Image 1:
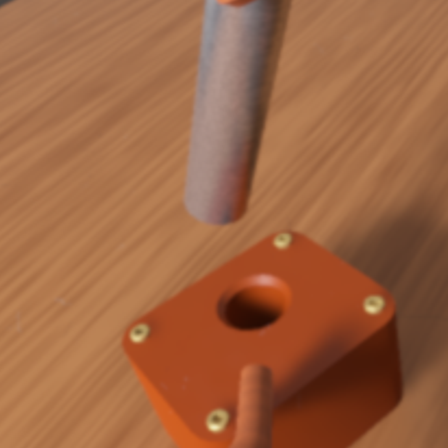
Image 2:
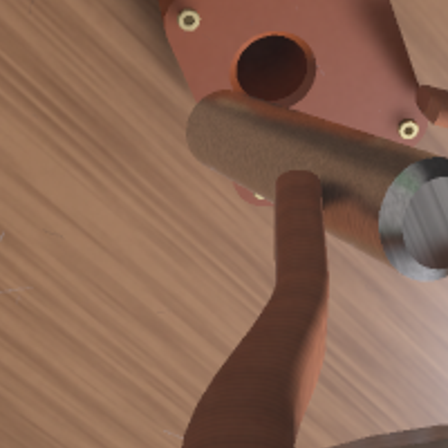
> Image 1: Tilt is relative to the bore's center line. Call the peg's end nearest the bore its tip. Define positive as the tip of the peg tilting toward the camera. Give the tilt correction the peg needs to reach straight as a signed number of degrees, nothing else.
13
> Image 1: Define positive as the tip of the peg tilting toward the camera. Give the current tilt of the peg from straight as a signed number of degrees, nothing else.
-13
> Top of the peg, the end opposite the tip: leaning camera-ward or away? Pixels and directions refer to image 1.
Camera-ward
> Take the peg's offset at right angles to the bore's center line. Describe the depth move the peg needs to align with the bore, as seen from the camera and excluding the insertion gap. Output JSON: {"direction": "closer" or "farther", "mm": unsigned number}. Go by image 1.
{"direction": "closer", "mm": 13.8}
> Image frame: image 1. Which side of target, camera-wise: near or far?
Far.
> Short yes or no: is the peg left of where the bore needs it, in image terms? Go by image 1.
Yes
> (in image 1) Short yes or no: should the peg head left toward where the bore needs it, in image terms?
No
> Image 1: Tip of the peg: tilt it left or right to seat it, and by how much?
Right by 18°
